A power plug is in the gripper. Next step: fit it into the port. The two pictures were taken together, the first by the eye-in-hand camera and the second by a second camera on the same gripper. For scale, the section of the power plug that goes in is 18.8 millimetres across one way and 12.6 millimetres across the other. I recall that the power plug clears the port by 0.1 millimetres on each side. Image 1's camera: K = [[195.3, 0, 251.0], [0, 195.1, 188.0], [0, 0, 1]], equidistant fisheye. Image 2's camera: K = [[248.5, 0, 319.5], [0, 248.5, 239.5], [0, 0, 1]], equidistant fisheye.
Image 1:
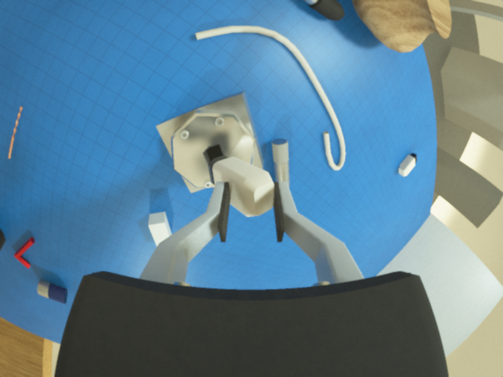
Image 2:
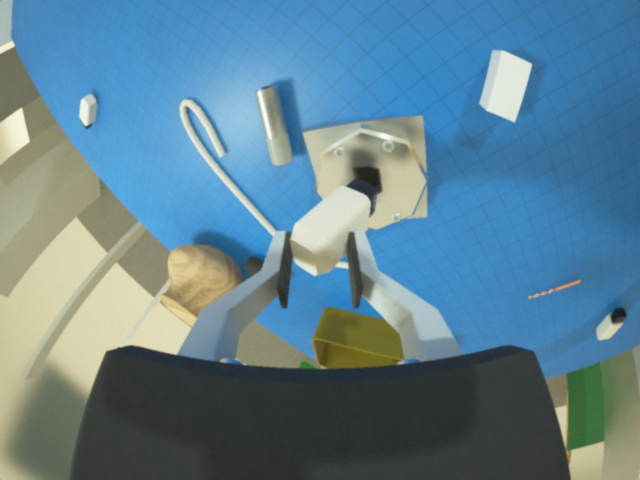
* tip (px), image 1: (217,170)
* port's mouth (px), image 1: (215,157)
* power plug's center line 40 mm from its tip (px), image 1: (254,193)
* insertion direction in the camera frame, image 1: [-0.19, -0.59, 0.79]
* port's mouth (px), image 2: (368,181)
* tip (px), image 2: (365,196)
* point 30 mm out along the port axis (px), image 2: (366,211)
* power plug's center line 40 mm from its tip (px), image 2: (315,246)
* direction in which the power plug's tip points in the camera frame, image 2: [0.62, -0.61, 0.49]
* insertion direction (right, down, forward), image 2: [0.19, -0.66, 0.73]
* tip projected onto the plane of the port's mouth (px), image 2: (367,180)
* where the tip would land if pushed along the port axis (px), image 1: (216,158)
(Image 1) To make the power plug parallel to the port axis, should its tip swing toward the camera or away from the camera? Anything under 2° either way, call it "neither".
toward
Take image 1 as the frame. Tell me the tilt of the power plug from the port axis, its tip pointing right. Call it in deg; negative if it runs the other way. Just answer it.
-28
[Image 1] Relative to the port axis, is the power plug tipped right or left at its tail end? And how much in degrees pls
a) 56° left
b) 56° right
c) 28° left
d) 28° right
d
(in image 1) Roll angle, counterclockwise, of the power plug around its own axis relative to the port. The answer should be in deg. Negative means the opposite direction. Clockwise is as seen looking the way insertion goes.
-14
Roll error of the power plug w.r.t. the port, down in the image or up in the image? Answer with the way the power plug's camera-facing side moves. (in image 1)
up
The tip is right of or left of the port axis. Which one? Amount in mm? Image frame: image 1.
right, 0.8 mm
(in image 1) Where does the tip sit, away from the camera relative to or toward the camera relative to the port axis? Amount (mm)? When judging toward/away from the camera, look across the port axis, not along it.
away, 0.8 mm
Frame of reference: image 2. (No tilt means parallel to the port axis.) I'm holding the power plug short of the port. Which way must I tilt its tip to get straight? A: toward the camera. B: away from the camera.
B
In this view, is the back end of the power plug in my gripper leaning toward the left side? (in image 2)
Yes
